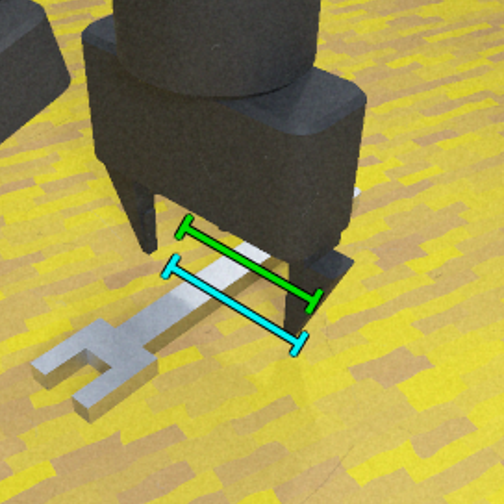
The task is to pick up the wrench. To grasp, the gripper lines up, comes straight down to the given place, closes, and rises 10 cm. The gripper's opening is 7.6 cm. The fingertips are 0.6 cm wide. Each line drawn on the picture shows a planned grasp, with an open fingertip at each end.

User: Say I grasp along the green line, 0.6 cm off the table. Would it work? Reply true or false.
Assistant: true
